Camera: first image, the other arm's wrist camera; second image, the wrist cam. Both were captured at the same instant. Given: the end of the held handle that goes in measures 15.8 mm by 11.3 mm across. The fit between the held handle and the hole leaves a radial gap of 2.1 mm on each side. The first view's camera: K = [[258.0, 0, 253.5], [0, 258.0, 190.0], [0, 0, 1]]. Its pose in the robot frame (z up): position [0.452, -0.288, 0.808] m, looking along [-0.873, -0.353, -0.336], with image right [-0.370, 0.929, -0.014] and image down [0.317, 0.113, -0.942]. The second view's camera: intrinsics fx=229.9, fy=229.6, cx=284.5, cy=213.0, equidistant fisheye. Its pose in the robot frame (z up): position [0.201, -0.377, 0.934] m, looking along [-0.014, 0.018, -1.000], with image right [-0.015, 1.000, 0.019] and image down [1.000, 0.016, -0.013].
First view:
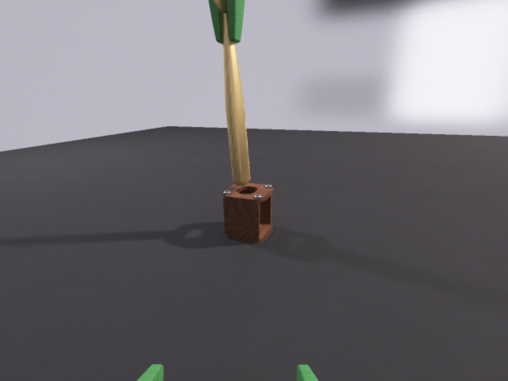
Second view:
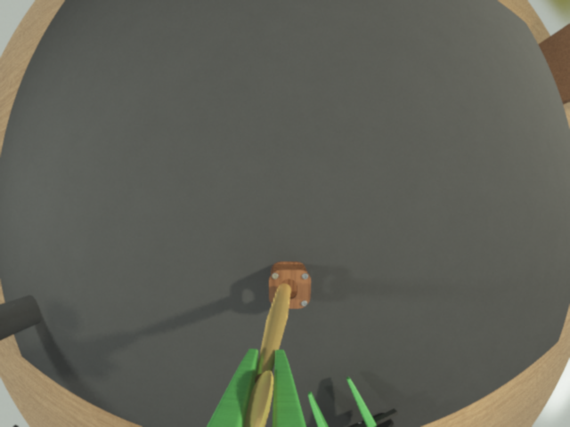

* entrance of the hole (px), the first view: [247, 190]
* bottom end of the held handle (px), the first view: [242, 184]
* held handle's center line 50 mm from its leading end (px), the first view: [236, 122]
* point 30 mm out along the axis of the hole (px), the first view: [246, 154]
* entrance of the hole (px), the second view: [288, 289]
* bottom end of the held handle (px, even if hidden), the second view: [283, 290]
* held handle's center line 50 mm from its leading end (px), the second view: [278, 311]
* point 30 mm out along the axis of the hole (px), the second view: [289, 301]
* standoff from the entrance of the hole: 4.2 mm
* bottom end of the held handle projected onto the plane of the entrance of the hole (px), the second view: [283, 289]
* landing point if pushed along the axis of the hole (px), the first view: [242, 189]

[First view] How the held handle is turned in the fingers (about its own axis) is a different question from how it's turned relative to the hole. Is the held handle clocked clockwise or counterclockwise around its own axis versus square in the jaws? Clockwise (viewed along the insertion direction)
clockwise

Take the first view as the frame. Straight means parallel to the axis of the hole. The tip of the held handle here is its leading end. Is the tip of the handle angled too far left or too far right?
Too far right

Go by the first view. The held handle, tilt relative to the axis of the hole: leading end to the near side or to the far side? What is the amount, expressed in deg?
near side, 3 degrees

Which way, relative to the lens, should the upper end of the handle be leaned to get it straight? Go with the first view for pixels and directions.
Toward the lens

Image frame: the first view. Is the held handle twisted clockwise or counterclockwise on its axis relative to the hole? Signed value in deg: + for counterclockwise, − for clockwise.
-22

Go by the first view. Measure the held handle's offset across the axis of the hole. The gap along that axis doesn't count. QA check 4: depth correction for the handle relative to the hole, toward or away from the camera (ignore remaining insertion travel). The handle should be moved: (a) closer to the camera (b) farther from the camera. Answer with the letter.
a

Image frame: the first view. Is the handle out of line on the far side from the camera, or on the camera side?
On the far side from the camera, 2.2 mm.
